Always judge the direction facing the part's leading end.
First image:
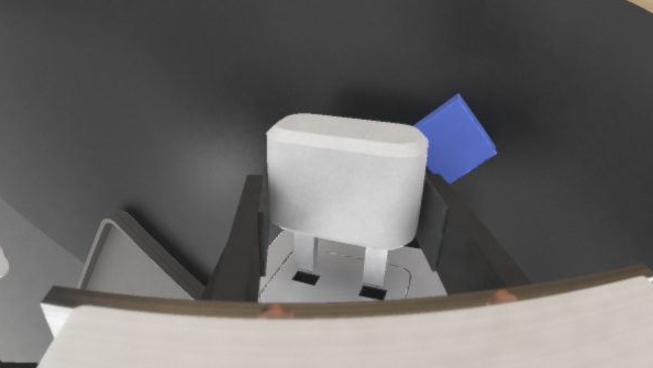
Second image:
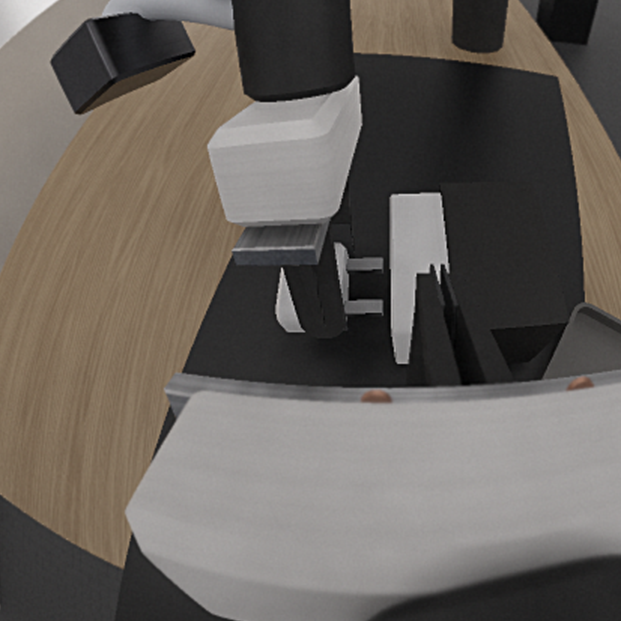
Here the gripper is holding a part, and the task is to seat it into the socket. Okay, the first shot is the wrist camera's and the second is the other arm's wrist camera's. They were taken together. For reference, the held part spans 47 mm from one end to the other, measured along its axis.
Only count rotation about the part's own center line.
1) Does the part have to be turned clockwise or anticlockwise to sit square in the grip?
clockwise
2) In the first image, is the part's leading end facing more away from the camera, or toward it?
away
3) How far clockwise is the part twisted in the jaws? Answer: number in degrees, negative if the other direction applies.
-23
